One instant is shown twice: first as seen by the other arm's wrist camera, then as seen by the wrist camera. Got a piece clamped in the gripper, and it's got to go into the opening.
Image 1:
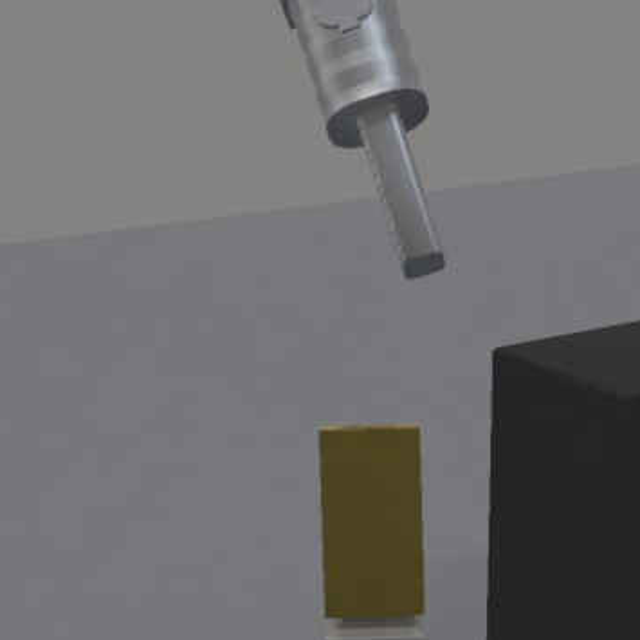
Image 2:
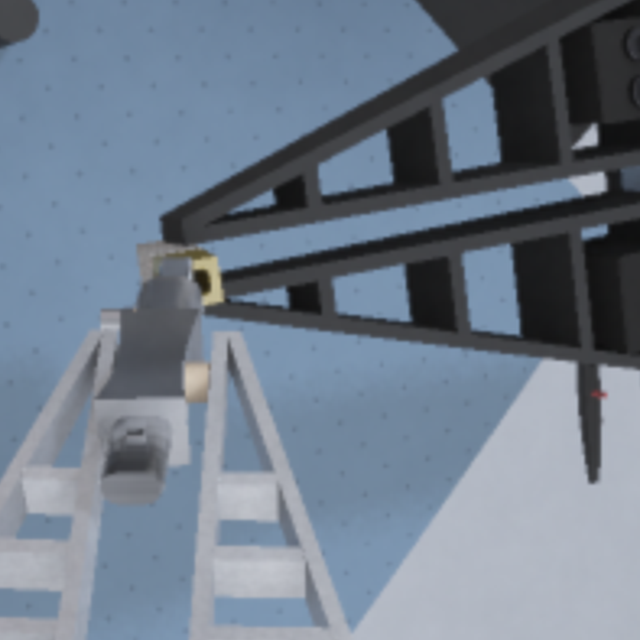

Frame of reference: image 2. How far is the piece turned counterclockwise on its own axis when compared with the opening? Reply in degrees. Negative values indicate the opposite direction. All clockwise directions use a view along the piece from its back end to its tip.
-4

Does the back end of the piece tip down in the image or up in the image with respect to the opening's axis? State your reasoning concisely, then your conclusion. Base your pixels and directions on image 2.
Tip at (177, 267)
50 mm back along its center line: (135, 465)
If it were straight, that would be at (255, 324)
The difference has a component of 144.1 px down in the image
At about 9.98 px/mm, that's 144.1 / 9.98 = 14.4 mm
Its back end leans asin(14.4 / 50) = 17° that way, so its tip points up in the image
Answer: Down

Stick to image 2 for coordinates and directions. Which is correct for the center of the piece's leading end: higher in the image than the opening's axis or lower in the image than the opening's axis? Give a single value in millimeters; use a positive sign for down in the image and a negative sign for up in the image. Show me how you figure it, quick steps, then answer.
Tip at (177, 267), opening at (193, 283)
Gap along the axis ≈ 10.5 mm
Pushed straight in, it lands at (166, 259)
Its miss has a component of 25.2 px up in the image
Scale that way ≈ 7.23 px/mm
Offset = 25.2 / 7.23 = 3.5 mm
Answer: -3.5
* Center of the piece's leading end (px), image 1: (424, 266)
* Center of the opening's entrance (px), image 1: (369, 426)
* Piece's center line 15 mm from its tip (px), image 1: (361, 65)
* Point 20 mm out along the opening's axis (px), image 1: (360, 116)
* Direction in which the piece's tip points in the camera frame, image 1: [0.29, 0.94, -0.20]
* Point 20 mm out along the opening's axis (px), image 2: (219, 303)
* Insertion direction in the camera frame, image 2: [-0.21, -0.10, 0.97]
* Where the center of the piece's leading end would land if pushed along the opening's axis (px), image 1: (428, 423)
